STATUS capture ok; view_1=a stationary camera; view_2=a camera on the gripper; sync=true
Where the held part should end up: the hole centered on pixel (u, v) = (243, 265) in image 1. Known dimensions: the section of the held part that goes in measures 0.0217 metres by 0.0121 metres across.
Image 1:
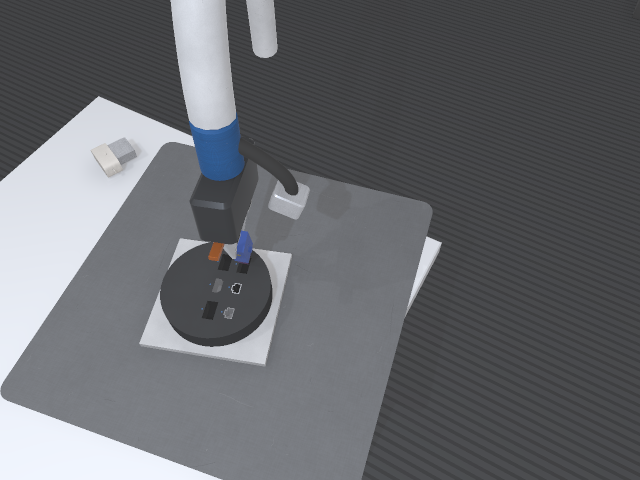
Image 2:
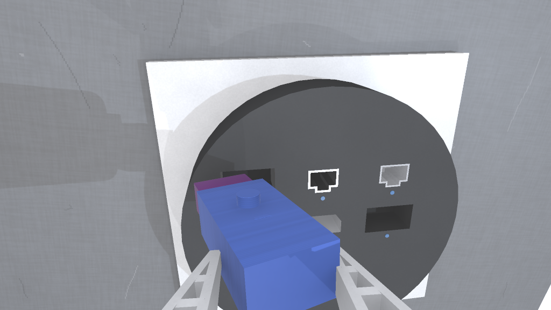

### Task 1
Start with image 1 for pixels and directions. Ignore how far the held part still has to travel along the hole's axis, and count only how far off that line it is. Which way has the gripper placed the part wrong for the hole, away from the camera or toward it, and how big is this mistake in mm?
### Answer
Away from the camera, 11 mm.

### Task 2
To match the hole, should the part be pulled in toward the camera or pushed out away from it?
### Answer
Pulled in

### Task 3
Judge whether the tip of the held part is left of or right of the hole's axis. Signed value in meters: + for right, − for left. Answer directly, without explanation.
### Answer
0.005

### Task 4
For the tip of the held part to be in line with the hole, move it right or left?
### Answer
Left

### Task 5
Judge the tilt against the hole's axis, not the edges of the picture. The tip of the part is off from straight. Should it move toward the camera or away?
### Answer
toward

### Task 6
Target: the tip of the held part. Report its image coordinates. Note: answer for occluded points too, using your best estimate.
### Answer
[245, 255]

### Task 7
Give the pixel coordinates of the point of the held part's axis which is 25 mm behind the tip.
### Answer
[243, 250]

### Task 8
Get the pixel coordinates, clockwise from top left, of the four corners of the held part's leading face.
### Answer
[242, 246], [251, 248], [248, 264], [239, 262]

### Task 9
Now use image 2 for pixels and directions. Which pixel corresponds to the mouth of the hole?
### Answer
[248, 184]

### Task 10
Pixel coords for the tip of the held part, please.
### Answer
[220, 190]

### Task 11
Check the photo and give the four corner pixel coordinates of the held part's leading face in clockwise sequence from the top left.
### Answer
[194, 182], [242, 173], [244, 198], [197, 208]

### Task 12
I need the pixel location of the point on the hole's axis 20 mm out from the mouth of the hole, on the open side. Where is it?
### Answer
[251, 207]

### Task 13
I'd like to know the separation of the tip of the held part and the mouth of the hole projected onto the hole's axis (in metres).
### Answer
0.004

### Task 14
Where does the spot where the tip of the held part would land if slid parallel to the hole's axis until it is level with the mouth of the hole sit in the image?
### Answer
[220, 187]

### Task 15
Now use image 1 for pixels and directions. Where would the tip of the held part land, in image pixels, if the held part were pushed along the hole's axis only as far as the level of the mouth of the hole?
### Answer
[246, 257]
